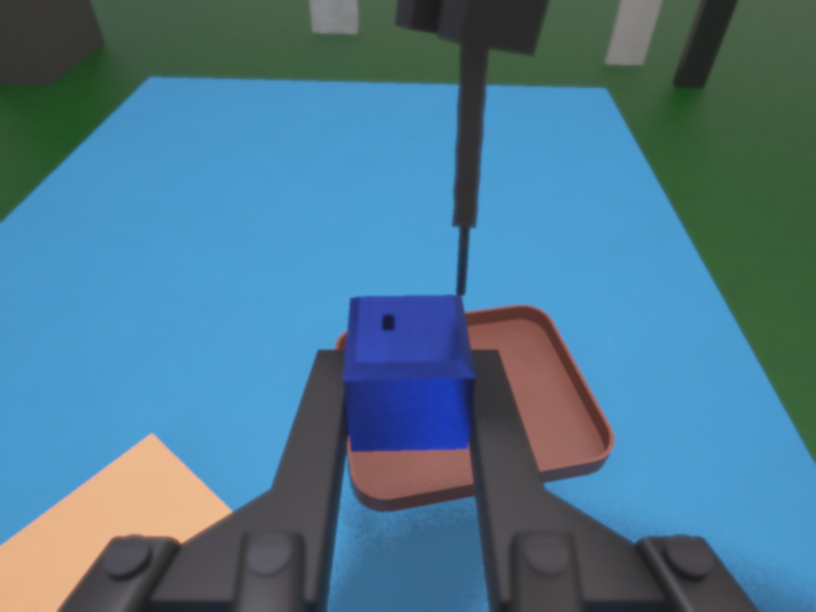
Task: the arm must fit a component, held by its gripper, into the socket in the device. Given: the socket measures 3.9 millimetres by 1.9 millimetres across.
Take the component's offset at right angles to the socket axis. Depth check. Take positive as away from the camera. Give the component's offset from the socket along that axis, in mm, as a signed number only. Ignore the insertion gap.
+4
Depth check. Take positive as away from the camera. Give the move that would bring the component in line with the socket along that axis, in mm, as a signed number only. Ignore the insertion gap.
-4
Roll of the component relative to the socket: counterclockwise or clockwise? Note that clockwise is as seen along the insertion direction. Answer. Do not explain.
clockwise
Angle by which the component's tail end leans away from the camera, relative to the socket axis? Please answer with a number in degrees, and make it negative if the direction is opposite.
7
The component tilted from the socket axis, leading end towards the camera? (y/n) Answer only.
yes
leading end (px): (461, 290)
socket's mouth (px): (388, 321)
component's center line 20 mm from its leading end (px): (468, 160)
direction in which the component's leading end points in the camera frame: [0.00, 0.84, 0.54]
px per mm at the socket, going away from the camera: 4.4
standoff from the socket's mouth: 0.004 m
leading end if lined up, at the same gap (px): (387, 303)
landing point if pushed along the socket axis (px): (459, 309)
